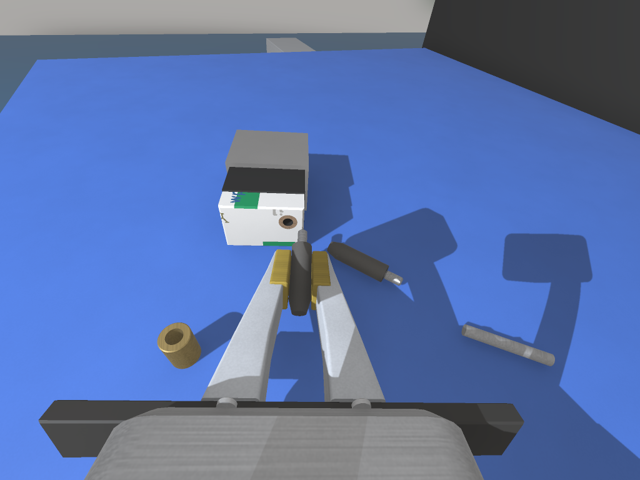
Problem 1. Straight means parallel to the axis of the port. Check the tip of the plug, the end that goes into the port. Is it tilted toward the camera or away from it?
Toward the camera
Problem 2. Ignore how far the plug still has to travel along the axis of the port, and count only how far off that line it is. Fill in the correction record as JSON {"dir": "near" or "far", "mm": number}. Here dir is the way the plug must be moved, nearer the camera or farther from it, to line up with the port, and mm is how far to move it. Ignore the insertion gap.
{"dir": "near", "mm": 1.2}
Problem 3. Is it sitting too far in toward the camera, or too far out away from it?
Too far out away from it
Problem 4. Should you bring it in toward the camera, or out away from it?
In toward the camera
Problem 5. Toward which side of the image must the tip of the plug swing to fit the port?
Left
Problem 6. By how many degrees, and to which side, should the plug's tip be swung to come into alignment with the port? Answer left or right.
1.7 degrees, left
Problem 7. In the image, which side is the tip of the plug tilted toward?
Right
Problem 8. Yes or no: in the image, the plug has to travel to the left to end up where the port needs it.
Yes
